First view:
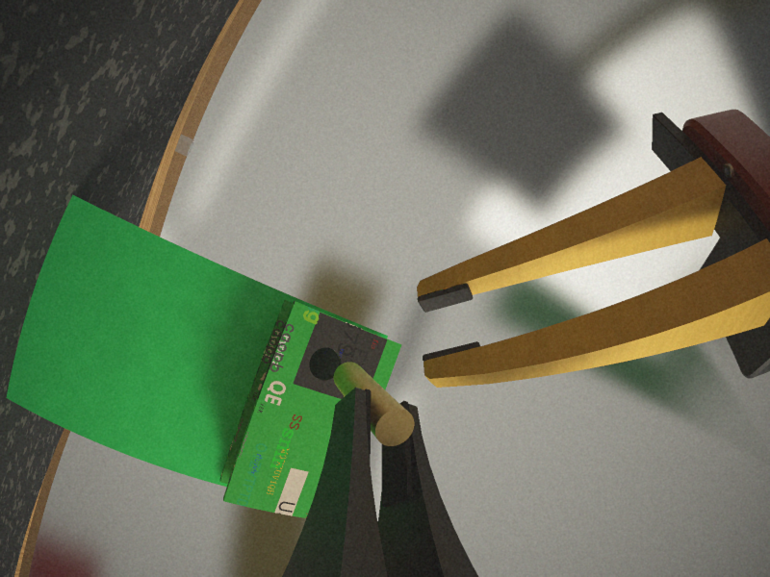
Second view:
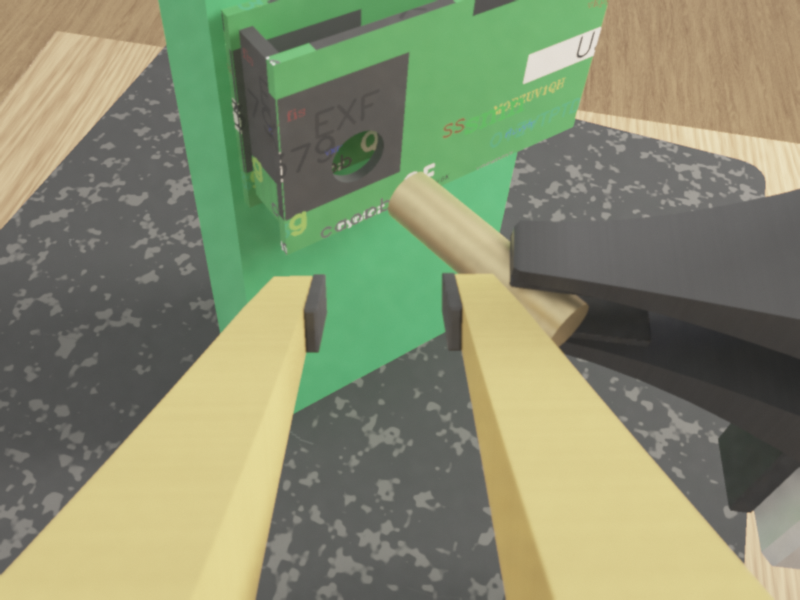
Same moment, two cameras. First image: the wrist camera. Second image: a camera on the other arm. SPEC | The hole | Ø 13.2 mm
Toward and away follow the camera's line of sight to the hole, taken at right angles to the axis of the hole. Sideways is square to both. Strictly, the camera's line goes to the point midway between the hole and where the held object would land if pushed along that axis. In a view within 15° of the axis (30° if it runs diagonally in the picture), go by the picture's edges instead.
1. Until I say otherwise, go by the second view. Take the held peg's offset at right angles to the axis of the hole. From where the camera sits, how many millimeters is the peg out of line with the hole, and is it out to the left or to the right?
2.0 mm, to the right
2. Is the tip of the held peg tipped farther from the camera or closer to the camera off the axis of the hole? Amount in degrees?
closer, 6°
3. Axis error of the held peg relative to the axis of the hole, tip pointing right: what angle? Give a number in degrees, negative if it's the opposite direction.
-6
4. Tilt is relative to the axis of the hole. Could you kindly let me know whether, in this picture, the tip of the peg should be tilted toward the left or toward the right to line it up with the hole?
The tip should be tilted toward the right.
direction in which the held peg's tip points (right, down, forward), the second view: [-0.68, -0.62, 0.39]
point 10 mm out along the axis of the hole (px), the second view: [384, 184]
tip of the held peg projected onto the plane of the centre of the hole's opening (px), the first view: [332, 367]
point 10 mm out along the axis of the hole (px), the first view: [334, 368]
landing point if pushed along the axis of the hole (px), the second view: [360, 145]
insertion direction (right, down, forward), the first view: [-0.44, 0.02, 0.90]
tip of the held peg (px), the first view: [348, 376]
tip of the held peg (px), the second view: [408, 195]
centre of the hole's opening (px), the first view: [325, 364]
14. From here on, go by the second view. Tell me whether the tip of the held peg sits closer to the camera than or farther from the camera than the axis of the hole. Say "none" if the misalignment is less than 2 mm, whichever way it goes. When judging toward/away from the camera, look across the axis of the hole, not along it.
closer
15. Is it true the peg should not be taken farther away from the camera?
No
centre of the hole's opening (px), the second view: [358, 157]
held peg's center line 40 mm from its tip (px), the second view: [560, 321]
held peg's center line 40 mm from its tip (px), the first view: [392, 425]
